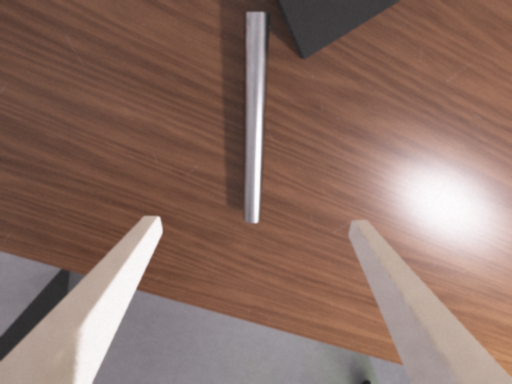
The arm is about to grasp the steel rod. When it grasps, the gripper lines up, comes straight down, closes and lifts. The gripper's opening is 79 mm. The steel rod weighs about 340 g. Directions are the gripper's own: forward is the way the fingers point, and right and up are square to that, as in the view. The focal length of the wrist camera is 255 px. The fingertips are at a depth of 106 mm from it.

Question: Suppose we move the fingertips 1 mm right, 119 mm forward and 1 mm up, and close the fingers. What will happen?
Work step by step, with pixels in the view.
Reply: Open fingertips: (209, 136) and (305, 138)
Their height above the table: 16 mm
Way in: clear.
The fingers overlap it by 2 mm from their tips.
They meet a corner or a slope.
That's too steep for friction to hold.
Answer: It slips out as the fingers close.
